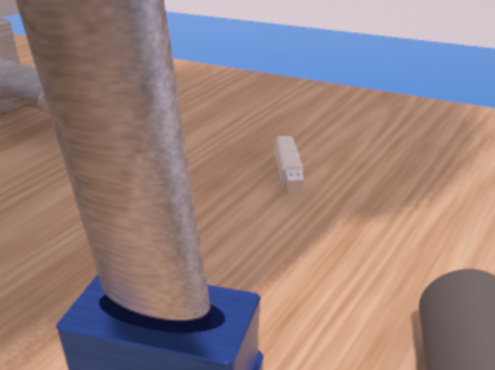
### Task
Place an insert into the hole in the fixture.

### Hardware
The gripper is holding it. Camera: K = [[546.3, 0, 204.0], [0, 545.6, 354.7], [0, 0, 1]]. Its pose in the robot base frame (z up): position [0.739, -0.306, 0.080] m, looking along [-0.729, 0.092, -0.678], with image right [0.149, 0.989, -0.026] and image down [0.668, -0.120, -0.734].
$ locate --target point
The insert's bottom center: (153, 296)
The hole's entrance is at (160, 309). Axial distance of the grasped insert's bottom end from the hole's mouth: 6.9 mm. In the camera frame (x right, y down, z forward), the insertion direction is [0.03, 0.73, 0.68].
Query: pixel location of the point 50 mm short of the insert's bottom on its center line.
(110, 107)
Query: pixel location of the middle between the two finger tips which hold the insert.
(90, 9)
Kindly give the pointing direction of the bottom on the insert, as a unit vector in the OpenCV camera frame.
[0.13, 0.75, 0.65]
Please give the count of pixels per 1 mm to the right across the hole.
3.5
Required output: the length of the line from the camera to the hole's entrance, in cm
15.9 cm
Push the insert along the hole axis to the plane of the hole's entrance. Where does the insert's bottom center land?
(155, 315)
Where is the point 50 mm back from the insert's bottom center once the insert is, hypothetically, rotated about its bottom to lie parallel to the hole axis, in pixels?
(132, 107)
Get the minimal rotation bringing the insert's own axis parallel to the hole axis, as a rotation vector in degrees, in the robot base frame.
[-6, 3, 0]
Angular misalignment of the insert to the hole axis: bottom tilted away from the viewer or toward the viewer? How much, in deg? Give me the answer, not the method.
Toward, 3 degrees
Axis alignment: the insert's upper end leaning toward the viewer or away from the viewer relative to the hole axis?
Away
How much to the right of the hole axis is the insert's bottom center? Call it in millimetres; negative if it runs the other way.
-1.6
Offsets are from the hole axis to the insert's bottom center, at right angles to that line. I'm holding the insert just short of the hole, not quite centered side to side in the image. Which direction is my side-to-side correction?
Rightward.
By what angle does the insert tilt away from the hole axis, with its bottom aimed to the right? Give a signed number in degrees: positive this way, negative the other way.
6
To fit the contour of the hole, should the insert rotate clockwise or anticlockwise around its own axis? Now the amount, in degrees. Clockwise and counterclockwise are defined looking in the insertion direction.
Anticlockwise, 20 degrees
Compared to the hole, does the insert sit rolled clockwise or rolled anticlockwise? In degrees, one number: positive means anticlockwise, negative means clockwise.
-20
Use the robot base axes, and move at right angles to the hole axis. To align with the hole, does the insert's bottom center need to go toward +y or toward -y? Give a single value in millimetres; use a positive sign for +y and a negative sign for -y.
1.6
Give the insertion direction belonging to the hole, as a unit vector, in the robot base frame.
[0.00, 0.00, -1.00]
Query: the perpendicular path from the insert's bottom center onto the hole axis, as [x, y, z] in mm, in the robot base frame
[-2.6, 1.6, 0.0]
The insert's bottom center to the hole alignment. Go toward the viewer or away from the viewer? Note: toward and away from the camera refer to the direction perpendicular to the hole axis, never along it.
Away
